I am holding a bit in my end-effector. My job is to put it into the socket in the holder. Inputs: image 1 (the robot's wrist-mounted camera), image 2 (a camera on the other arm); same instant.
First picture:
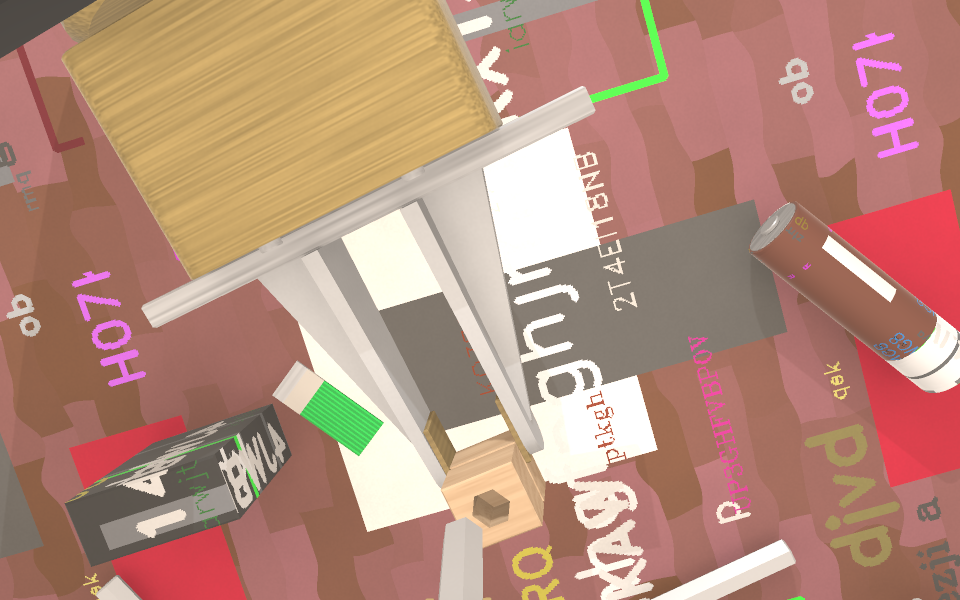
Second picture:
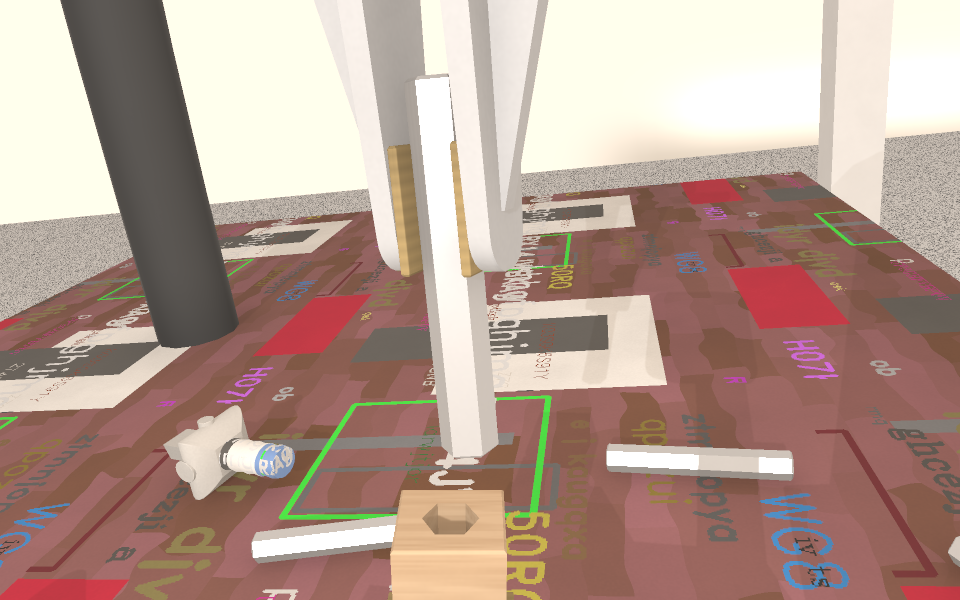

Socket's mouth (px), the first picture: (491, 508)
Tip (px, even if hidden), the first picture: (462, 534)
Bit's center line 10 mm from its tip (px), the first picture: (461, 563)
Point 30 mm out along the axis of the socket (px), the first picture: (473, 584)
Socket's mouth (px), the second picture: (450, 518)
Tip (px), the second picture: (470, 448)
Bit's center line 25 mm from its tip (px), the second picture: (454, 283)
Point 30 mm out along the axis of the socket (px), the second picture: (447, 343)
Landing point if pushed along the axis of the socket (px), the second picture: (470, 529)
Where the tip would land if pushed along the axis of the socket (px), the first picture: (472, 502)
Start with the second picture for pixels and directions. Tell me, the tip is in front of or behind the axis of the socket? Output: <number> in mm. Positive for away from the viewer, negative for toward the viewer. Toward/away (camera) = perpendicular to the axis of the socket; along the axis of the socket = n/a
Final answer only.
-3
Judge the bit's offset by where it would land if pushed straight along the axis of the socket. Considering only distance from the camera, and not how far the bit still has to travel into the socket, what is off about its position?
It is too close to the camera
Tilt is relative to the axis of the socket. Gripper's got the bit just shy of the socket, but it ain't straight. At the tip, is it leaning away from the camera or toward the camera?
Toward
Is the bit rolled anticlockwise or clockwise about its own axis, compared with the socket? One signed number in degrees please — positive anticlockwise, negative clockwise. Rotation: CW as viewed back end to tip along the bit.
-4
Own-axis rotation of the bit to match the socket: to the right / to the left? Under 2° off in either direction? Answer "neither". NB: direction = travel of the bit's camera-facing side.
Right
